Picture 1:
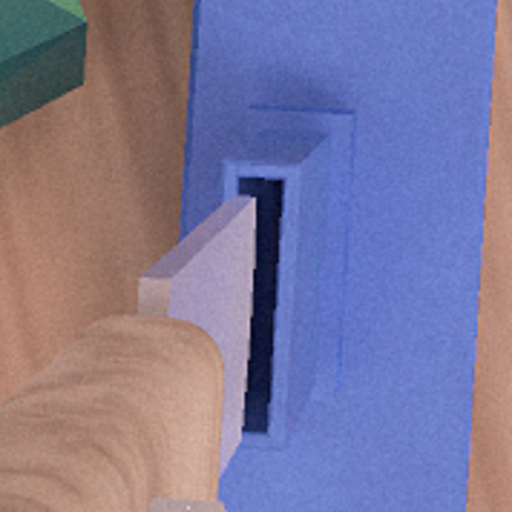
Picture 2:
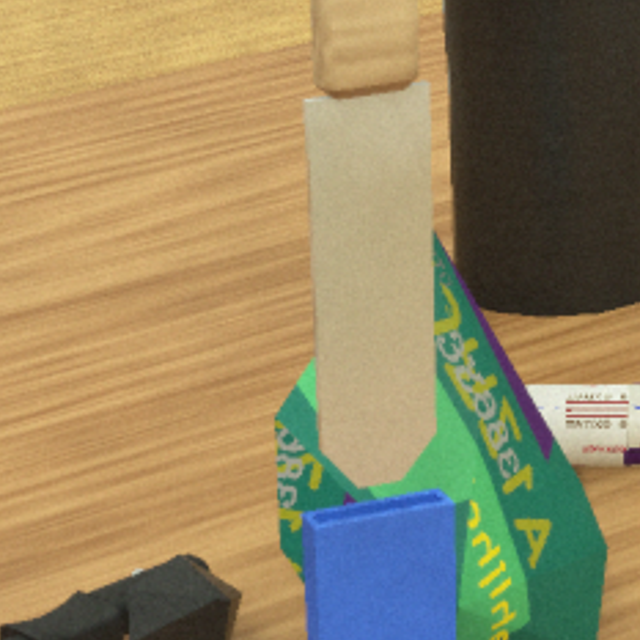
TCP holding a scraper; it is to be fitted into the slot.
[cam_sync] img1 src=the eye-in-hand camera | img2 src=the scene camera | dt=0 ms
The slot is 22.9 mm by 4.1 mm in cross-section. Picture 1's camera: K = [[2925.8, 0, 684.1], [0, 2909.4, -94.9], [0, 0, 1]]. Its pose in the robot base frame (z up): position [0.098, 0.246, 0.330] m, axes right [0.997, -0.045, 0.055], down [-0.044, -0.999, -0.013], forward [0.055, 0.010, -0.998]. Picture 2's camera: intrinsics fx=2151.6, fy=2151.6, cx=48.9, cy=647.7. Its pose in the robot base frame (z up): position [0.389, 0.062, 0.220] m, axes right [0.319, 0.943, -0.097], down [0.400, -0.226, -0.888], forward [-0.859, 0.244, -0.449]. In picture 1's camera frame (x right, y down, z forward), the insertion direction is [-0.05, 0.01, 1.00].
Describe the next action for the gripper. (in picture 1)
It's lined up and straight, so push it straight in.
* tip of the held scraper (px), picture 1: [245, 306]
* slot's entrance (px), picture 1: [252, 305]
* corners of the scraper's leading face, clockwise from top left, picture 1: [242, 261], [254, 261], [248, 350], [237, 350]
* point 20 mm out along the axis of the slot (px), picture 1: [230, 335]
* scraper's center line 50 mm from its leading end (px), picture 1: [178, 394]
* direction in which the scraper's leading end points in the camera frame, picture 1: [-0.05, 0.01, 1.00]
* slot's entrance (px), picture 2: [377, 506]
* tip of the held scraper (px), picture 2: [379, 483]
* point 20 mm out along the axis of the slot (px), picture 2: [374, 399]
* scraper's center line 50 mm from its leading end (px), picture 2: [370, 203]
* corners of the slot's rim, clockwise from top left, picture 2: [312, 513], [434, 491], [443, 499], [319, 522]
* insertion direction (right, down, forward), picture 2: [0.10, 0.89, 0.45]
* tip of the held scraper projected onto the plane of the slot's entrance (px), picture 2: [379, 505]
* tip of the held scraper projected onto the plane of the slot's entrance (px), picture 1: [250, 300]
